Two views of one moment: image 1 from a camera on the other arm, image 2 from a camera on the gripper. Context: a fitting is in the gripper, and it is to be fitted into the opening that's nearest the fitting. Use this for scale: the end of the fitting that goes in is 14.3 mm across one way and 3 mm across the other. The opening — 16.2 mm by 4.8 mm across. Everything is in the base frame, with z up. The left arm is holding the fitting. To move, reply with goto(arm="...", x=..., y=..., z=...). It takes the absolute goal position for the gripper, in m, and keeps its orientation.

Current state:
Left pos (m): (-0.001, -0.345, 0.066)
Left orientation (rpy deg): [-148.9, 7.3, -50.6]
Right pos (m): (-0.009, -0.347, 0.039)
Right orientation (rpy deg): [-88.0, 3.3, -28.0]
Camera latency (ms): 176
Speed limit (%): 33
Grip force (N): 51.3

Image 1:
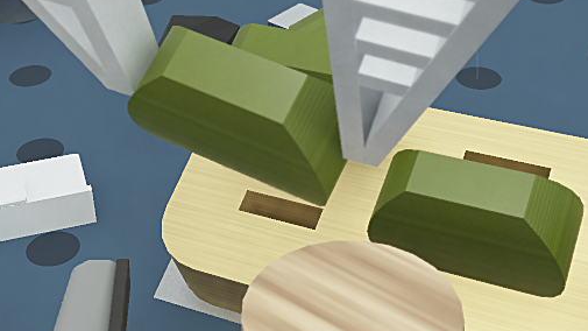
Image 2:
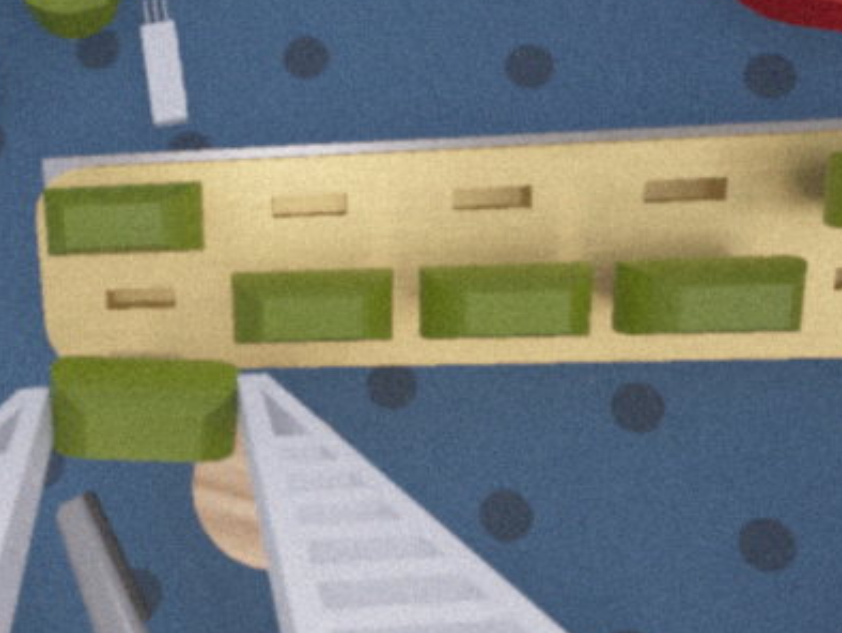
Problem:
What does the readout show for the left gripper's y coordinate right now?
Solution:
-0.345 m
